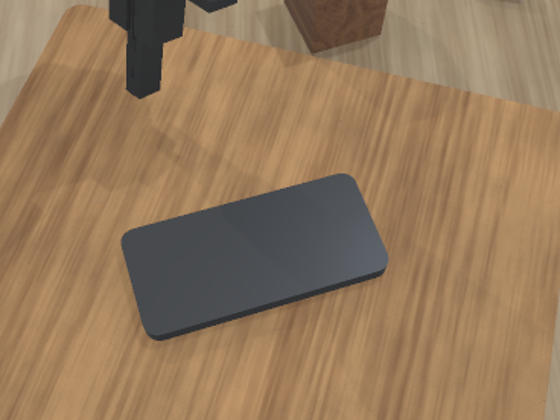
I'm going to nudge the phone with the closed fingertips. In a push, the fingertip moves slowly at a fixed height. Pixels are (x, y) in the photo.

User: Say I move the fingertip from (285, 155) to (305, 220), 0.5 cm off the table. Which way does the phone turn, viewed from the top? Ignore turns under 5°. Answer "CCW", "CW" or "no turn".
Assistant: CW
